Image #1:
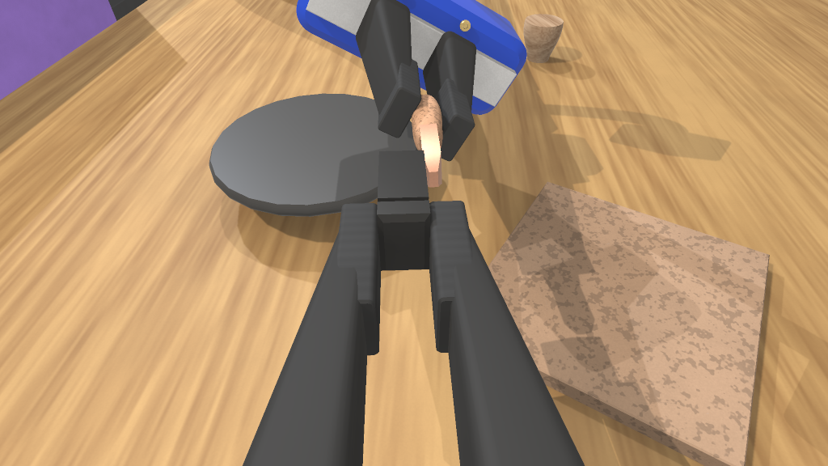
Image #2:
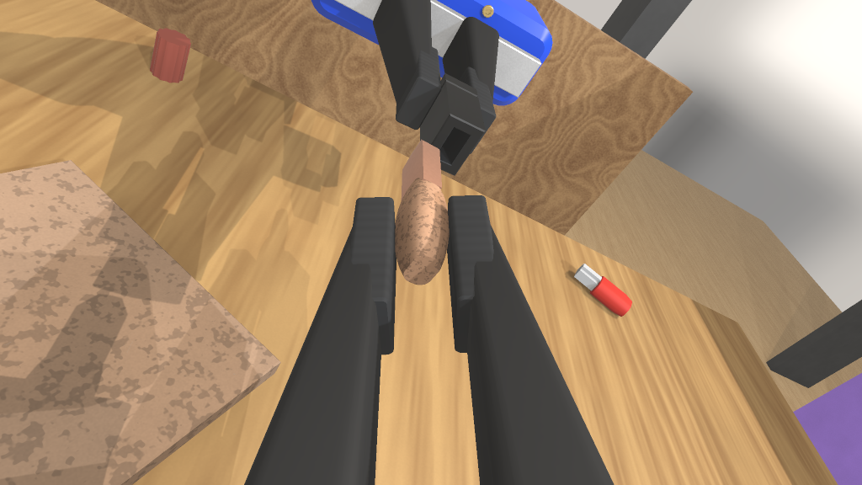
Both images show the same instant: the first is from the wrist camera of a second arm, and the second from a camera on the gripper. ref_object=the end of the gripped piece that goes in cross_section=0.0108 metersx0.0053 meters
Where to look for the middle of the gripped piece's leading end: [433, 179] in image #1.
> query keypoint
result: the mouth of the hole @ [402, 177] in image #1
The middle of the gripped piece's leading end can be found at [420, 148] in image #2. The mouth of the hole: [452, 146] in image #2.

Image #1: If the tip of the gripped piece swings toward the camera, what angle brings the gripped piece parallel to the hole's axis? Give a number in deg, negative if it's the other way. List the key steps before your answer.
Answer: Tip at [433, 179]
30 mm back along its center line: [427, 129]
If it were straight, that would be at [427, 128]
The difference has a component of 0.9 px away from the camera
At about 2.74 px/mm, that's 0.9 / 2.74 = 0.3 mm
Its back end leans asin(0.3 / 30) = 1° that way, so its tip points toward the camera
Answer: -1
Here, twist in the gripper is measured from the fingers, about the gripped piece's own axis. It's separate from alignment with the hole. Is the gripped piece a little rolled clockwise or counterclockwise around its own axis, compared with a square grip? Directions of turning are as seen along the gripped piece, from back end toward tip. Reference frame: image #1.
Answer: clockwise
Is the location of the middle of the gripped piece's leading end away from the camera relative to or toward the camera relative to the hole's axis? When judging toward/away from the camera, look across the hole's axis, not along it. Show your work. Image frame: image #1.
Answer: Image #1: tip at [433, 179], hole at [402, 177]
Image #2: tip at [420, 148], hole at [452, 146]
Let g be the gap along the axis, d the offset away from image #1's camera, and s the offset to the right in image #1
s ≈ 8.6 mm
In image #1 it looks -0.8 mm out along the axis: 0.56 g - 0.83 d + 0.05 s = -0.8
In image #2 it looks -0.7 mm out along the axis: 0.52 g + 0.66 d - 0.54 s = -0.7
Solving: g = 3.1 mm, d = 3.6 mm
Answer: away
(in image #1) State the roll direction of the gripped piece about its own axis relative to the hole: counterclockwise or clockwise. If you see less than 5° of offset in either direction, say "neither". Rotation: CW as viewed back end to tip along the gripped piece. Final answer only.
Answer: neither
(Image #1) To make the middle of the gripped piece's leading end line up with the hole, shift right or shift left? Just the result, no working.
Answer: left
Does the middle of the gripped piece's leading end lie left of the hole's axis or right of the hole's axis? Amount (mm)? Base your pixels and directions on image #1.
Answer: 8.6 mm right
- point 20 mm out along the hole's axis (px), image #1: [401, 140]
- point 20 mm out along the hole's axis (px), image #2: [457, 188]
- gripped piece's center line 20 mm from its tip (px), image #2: [421, 191]
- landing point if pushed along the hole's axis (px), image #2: [420, 142]
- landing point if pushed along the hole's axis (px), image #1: [434, 185]
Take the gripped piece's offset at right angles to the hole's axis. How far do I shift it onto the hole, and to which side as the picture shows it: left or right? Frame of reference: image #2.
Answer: 9.1 mm to the right
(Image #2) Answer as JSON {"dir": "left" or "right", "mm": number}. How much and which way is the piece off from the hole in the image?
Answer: {"dir": "left", "mm": 9.1}
